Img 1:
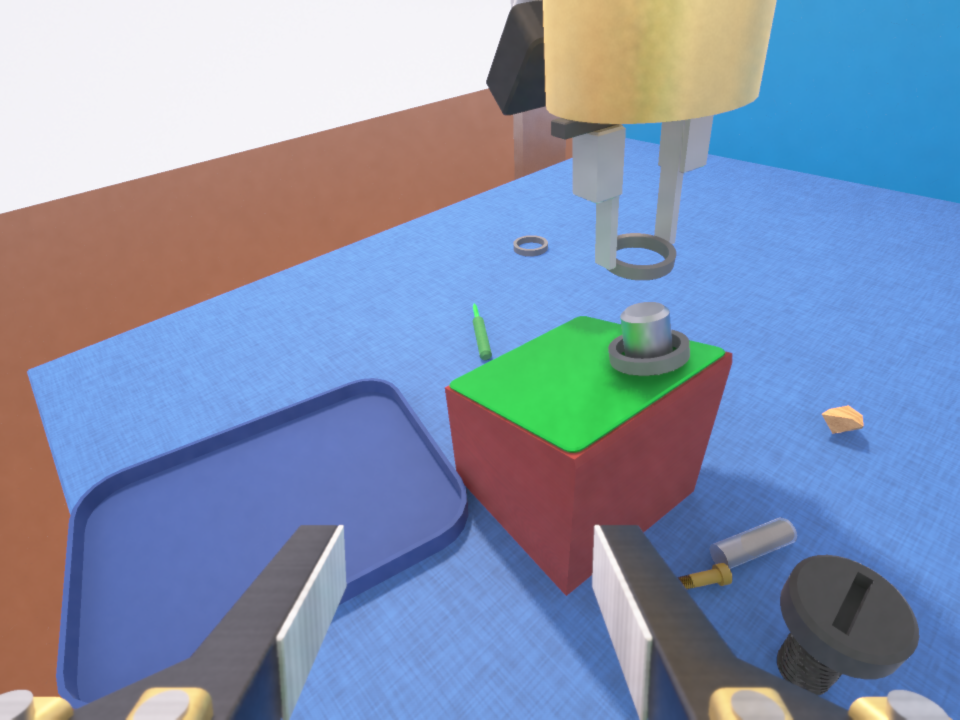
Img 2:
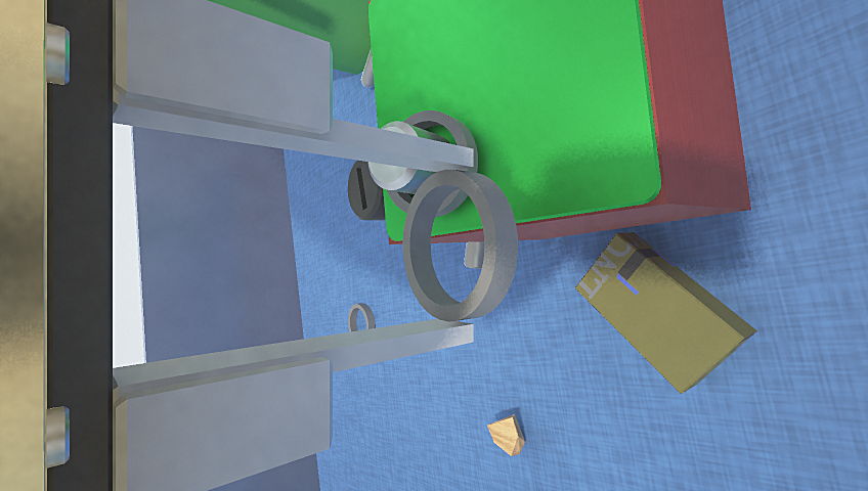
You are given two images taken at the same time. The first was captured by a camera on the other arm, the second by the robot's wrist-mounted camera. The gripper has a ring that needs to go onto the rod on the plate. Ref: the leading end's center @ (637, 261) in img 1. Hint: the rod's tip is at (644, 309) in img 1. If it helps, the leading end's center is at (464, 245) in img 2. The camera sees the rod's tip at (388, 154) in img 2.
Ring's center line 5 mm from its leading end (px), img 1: (638, 252)
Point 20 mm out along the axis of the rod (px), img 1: (639, 264)
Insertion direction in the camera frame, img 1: [0.22, 0.88, 0.41]
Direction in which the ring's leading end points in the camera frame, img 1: [0.06, 0.75, 0.66]
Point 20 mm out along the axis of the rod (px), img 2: (337, 141)
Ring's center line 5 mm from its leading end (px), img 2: (448, 245)
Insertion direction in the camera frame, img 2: [0.57, 0.00, 0.82]
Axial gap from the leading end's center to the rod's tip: 8.7 mm
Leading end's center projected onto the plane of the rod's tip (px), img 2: (482, 245)
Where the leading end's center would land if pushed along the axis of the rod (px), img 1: (639, 278)
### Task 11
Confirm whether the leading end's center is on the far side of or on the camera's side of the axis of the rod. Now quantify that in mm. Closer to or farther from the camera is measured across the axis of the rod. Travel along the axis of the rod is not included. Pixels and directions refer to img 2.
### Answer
Camera's side, 35.6 mm
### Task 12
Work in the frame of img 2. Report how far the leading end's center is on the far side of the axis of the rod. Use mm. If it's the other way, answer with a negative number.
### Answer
-35.6
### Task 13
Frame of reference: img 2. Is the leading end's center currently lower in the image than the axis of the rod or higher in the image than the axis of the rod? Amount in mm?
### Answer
Lower, 20.1 mm
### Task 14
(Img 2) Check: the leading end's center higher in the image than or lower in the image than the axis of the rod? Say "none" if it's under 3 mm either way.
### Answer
Lower
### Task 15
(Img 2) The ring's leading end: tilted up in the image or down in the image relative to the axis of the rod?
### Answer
Up
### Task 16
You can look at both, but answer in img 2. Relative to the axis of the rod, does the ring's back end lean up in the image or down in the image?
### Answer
Down
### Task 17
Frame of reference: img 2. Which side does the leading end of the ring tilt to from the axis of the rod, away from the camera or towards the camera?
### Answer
Towards
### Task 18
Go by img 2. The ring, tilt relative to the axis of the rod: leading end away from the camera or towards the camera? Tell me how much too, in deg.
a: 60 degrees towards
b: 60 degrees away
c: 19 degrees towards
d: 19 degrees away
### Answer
c
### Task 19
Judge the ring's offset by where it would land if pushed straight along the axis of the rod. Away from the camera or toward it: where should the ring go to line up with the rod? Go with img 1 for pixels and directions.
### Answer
Toward it
